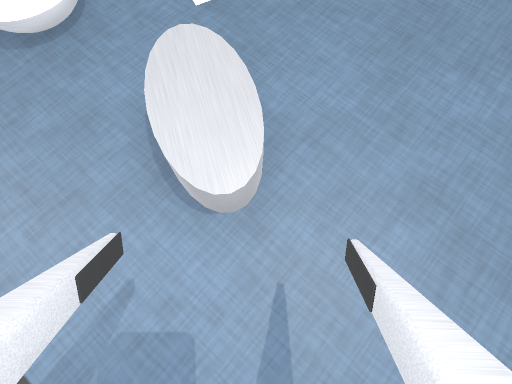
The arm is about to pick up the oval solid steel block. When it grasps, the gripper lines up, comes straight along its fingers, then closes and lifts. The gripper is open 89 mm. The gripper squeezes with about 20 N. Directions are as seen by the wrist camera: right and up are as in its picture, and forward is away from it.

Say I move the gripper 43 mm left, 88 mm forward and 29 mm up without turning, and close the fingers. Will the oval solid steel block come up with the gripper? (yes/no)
no

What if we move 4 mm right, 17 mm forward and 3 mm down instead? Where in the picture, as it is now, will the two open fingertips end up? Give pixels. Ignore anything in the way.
(147, 242) and (344, 247)

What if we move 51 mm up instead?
(122, 115) and (346, 119)

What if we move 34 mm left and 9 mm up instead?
(36, 221) and (259, 227)

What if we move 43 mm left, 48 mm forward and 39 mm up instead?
(82, 157) and (243, 161)

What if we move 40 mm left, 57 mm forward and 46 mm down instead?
(95, 306) and (248, 310)

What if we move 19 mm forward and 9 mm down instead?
(140, 255) and (333, 261)

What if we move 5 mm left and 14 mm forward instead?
(123, 237) and (324, 243)
